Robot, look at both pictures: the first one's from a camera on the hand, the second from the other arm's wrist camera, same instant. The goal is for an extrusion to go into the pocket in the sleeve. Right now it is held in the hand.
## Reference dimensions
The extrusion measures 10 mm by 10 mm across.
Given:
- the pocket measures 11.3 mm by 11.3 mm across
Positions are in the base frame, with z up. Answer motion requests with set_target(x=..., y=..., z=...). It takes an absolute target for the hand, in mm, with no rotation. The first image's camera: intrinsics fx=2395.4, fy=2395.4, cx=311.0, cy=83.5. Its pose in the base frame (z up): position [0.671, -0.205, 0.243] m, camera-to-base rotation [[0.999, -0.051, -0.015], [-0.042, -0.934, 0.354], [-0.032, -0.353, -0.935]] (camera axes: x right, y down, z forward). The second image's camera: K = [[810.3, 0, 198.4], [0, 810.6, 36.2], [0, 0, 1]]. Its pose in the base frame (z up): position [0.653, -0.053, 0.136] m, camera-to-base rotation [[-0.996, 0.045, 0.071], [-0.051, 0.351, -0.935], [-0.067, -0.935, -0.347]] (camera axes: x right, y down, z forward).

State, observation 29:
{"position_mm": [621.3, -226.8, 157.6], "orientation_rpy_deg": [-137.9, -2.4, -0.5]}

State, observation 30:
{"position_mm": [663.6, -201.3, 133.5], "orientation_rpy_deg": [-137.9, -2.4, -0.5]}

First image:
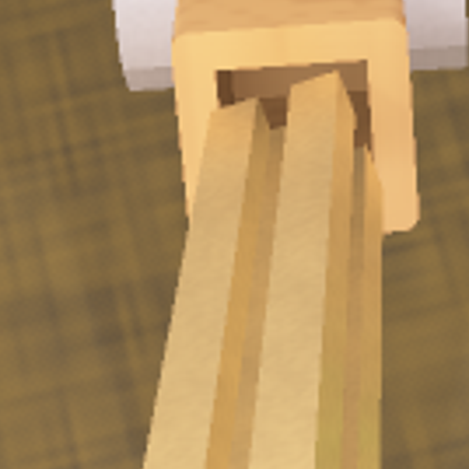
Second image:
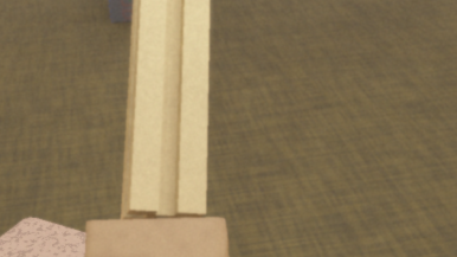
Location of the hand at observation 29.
[621.3, -226.8, 157.6]

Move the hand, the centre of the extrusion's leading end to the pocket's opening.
set_target(x=663.6, y=-199.6, z=132.4)

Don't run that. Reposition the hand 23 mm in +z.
set_target(x=663.6, y=-201.3, z=156.5)
